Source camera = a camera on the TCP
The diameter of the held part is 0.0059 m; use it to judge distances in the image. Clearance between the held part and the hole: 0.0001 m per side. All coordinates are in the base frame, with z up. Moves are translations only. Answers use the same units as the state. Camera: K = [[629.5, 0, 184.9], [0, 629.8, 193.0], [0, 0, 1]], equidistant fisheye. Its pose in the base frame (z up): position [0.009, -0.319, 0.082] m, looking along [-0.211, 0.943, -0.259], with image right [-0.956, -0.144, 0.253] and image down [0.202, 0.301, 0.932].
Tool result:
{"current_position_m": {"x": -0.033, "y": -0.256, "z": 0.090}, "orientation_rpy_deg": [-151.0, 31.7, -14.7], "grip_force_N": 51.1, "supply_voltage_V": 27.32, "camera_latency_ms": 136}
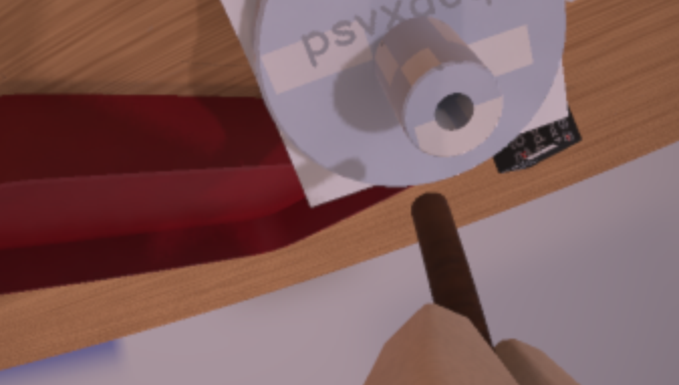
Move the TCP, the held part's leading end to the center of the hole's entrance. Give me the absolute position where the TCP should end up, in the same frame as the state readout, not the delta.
{"x": -0.036, "y": -0.267, "z": 0.079}
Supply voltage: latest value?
27.32 V
